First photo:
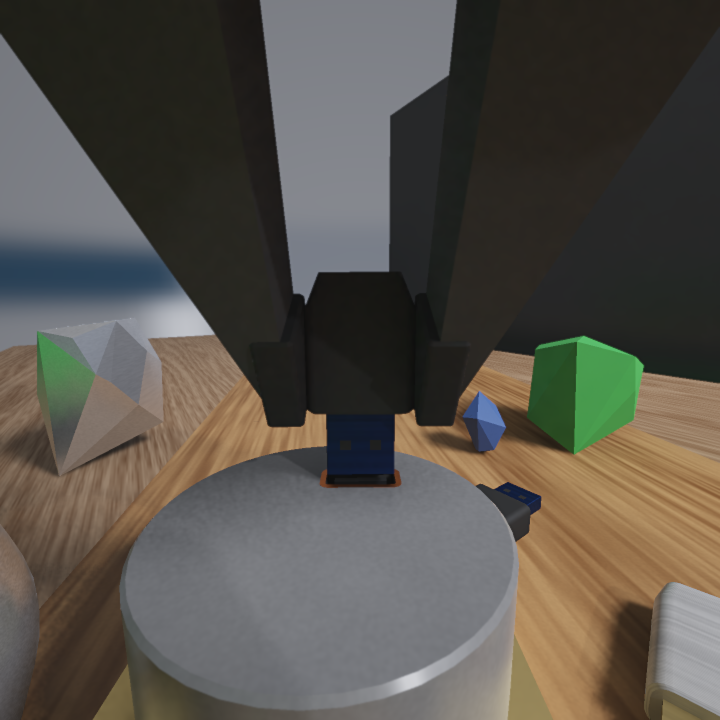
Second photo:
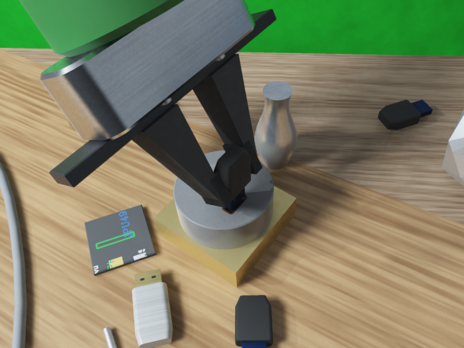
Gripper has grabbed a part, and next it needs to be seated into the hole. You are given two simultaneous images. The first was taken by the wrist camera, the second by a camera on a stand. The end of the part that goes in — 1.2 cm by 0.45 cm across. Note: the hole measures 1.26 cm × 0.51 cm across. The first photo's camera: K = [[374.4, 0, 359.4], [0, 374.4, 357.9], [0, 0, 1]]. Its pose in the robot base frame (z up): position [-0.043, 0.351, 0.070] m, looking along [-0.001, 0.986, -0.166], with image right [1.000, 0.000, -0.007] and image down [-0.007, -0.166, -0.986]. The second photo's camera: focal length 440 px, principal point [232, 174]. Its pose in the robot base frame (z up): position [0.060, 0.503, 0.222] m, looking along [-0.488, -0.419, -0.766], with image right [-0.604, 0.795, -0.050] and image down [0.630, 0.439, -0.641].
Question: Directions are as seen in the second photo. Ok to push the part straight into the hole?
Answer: Yes. It's lined up and straight, so slide it straight in.
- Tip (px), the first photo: [360, 469]
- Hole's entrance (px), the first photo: [360, 477]
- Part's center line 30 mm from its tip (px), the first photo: [359, 304]
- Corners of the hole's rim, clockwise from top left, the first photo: [327, 471], [393, 471], [396, 484], [324, 484]
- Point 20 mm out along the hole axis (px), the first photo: [359, 370]
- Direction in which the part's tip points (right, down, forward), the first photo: [0.01, 0.99, 0.17]
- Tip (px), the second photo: [235, 201]
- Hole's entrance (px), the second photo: [234, 202]
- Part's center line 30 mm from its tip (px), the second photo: [232, 163]
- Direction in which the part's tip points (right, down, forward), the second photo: [0.05, 0.64, 0.77]
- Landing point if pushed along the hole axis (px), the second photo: [235, 202]
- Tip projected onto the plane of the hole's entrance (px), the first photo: [360, 477]
